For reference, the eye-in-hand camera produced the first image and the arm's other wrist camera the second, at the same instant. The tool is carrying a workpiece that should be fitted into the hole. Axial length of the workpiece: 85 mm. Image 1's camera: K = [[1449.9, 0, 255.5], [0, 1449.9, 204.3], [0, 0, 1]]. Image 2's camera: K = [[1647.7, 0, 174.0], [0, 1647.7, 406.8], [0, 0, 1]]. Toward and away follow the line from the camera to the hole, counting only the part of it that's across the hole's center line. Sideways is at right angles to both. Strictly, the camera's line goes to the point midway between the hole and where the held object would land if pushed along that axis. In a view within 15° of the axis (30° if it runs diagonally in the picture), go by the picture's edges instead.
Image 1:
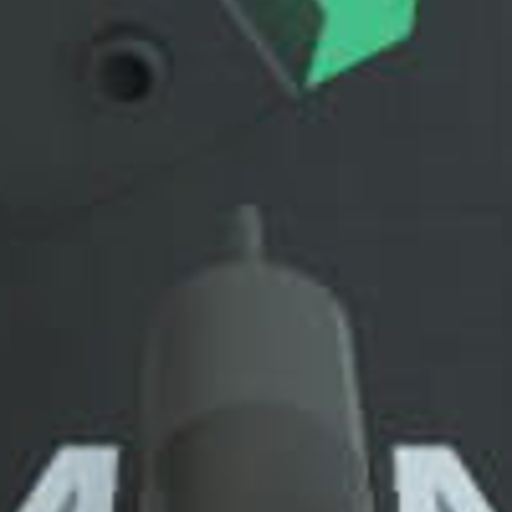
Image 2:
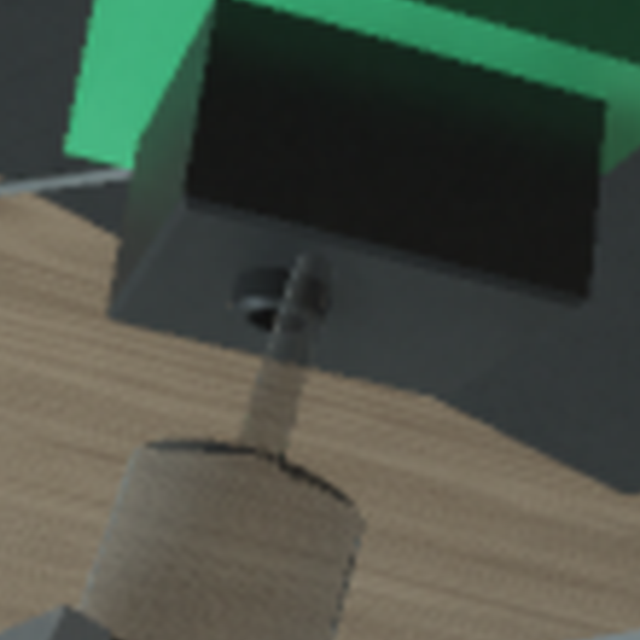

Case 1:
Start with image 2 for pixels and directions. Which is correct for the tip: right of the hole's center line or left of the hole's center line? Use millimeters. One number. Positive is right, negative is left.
2.7

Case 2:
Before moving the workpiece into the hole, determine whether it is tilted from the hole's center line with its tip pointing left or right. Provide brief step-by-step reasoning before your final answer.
Tip at [316, 264]
30 mm back along its center line: [217, 589]
If it were straight, that would be at [265, 615]
The difference has a component of 51.6 px left
At about 13.0 px/mm, that's 51.6 / 13.0 = 4.0 mm
Its rear end leans asin(4.0 / 30) = 8° that way, so its tip points right
Final answer: Right

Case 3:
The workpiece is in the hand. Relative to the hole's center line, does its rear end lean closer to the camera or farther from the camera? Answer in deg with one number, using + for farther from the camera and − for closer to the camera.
-8

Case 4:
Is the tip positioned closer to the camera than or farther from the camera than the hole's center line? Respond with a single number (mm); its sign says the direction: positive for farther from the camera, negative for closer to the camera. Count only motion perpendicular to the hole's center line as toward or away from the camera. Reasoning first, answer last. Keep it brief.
Image 2: tip at [316, 264], hole at [277, 321]
Image 1: tip at [243, 217], hole at [124, 78]
Let g be the gap along the axis, d the offset away from image 2's camera, and s the offset to the right in image 2
s ≈ 2.7 mm
In image 2 it looks -5.2 mm out along the axis: 0.93 g + 0.36 d = -5.2
In image 1 it looks 18.0 mm across the axis (right is positive): -0.97 d - 0.24 s = 18.0
Solving: g = 1.9 mm, d = -19.2 mm
Final answer: -19.2
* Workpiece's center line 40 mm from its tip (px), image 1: [254, 476]
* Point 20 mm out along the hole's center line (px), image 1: [72, 178]
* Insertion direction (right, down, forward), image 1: [0.16, -0.54, 0.83]
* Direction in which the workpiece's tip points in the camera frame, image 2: [0.29, -0.86, 0.42]
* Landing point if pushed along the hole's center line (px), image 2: [319, 243]
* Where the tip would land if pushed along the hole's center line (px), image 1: [246, 207]
